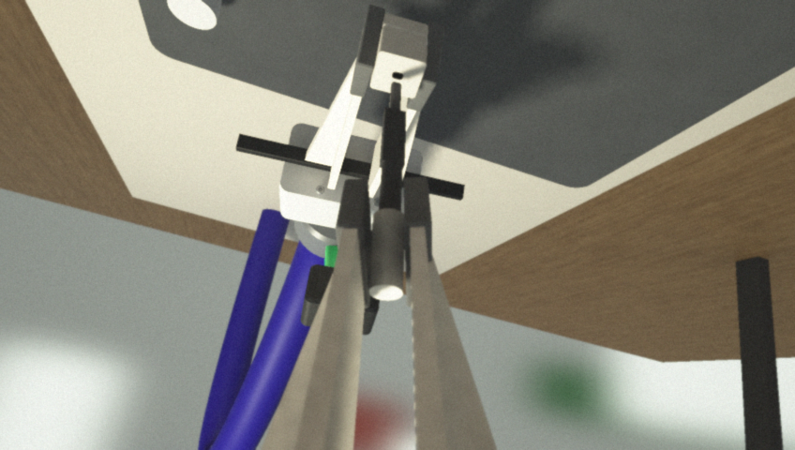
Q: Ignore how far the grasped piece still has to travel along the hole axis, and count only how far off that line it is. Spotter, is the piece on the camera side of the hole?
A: No
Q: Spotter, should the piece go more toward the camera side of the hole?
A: Yes
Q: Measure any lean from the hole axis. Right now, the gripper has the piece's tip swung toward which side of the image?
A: Left
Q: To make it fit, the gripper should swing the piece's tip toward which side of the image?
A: Right
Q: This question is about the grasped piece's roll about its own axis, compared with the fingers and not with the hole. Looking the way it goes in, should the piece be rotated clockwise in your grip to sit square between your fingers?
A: No
